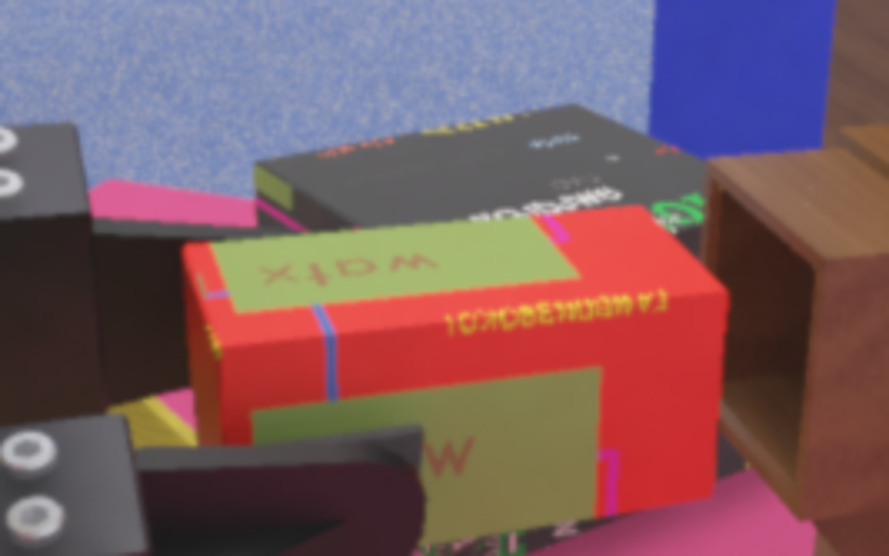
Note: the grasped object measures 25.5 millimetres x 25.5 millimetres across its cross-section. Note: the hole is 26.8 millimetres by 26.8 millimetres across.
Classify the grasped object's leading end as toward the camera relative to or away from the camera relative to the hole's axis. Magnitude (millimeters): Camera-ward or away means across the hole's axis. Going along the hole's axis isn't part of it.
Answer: 0 mm
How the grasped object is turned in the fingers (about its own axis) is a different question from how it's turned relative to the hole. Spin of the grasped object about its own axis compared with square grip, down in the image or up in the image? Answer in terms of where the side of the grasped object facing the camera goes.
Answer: up
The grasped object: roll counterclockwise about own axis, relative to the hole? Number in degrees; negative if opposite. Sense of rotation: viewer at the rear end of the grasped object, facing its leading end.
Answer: 0
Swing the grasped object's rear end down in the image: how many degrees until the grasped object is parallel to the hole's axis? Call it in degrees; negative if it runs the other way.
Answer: 0
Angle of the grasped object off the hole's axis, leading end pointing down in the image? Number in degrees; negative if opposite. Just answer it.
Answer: 0
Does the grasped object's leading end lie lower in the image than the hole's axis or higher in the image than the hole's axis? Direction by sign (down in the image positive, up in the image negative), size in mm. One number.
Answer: 1
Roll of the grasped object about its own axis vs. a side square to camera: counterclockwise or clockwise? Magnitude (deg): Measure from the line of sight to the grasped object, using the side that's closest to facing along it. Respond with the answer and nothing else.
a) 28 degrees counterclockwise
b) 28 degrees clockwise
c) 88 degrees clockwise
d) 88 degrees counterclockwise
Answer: b
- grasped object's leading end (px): (677, 347)
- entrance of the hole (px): (751, 334)
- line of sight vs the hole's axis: 66 degrees
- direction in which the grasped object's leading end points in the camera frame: [0.91, -0.11, 0.40]
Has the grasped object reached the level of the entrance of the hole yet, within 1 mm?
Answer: no
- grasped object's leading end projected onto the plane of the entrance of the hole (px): (751, 338)
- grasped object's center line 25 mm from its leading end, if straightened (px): (466, 374)
